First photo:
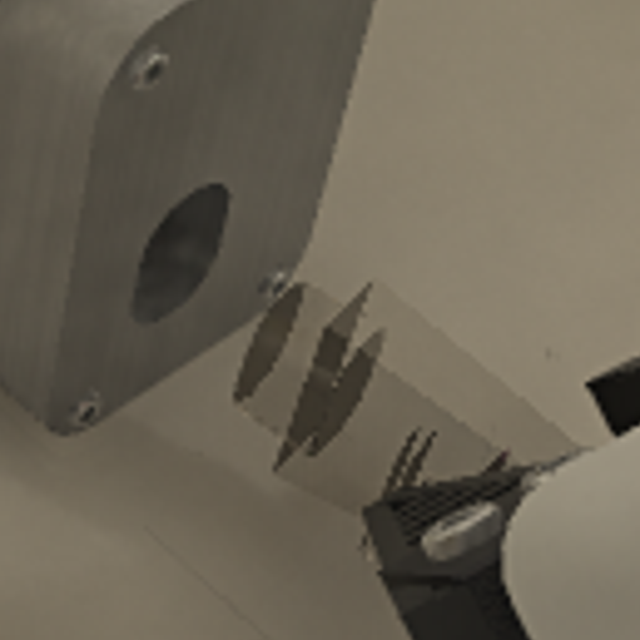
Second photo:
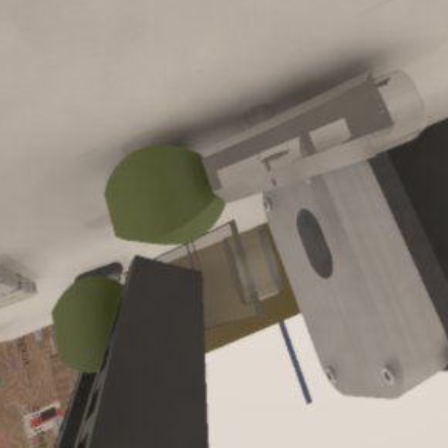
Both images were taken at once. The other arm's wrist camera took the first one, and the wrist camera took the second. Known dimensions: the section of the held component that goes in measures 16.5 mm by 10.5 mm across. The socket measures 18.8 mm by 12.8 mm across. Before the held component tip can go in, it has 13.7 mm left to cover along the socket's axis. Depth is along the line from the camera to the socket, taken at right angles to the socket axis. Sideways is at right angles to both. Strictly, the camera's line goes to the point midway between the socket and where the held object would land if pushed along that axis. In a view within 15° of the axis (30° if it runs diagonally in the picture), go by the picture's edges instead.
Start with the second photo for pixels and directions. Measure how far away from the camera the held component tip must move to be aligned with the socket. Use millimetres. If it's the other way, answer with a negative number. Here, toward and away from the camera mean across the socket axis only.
1.0
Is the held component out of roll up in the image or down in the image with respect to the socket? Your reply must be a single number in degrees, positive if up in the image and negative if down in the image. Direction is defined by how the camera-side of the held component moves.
-3
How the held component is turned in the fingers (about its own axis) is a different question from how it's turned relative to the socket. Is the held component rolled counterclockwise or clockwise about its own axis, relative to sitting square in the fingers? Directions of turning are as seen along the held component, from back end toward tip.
clockwise
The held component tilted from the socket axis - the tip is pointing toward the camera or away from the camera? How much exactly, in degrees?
toward, 10 degrees
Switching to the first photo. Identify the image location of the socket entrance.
[180, 255]
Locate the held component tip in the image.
[268, 343]
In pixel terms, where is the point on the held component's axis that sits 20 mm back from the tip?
[436, 452]
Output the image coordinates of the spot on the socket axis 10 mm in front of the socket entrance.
[250, 313]
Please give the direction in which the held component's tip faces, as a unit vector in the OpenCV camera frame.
[-0.77, -0.54, 0.33]
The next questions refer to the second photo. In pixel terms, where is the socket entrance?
[314, 243]
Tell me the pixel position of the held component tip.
[269, 258]
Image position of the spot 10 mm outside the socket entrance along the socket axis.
[281, 256]
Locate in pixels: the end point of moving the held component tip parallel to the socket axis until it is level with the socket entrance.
[314, 240]
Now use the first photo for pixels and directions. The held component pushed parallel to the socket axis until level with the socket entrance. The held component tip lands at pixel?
[173, 263]
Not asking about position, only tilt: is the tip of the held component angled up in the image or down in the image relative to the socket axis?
down
